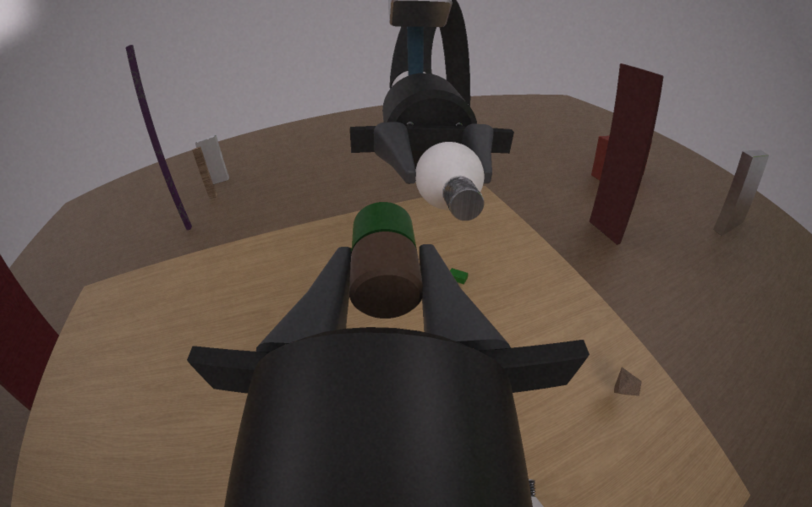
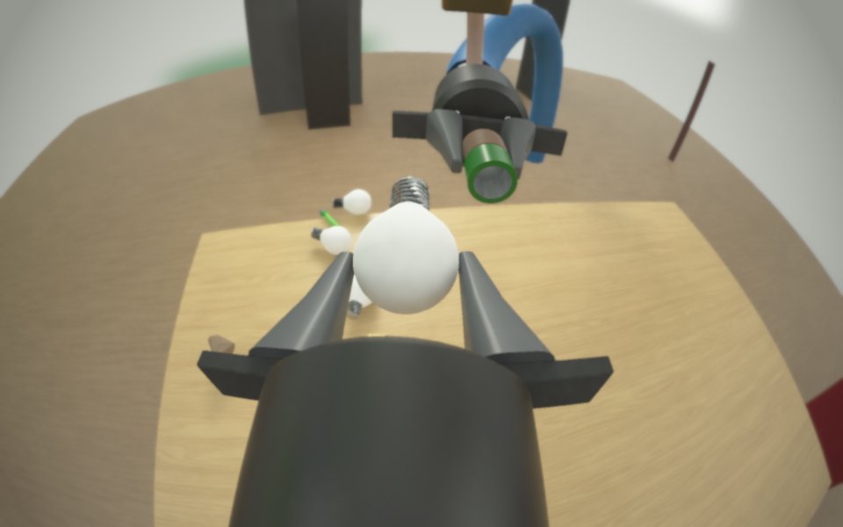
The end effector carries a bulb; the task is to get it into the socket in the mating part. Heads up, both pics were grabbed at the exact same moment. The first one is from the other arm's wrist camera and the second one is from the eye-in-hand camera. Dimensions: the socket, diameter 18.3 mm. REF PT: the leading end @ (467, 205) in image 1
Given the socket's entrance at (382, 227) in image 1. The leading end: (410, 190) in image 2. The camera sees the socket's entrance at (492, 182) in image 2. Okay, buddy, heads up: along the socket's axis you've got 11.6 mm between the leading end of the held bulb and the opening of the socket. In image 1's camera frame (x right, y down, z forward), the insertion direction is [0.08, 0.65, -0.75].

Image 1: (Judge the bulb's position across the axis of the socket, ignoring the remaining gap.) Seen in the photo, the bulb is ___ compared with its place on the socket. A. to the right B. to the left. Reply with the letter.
A
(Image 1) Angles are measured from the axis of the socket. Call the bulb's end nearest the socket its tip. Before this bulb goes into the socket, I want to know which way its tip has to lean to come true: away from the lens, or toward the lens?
Away from the lens
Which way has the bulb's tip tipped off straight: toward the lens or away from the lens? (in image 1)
Toward the lens, by 7°.
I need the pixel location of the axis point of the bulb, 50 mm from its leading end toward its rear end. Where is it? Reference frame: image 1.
(445, 170)
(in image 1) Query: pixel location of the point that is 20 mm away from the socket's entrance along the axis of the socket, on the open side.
(381, 201)
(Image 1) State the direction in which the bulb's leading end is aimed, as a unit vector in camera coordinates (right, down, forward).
[0.08, 0.55, -0.83]
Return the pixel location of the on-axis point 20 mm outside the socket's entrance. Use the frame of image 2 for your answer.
(499, 207)
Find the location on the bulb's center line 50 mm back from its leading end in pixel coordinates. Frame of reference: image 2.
(404, 285)
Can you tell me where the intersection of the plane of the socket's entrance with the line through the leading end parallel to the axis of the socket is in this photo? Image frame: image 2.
(411, 177)
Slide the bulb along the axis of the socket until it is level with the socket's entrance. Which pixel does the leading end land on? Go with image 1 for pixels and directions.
(473, 220)
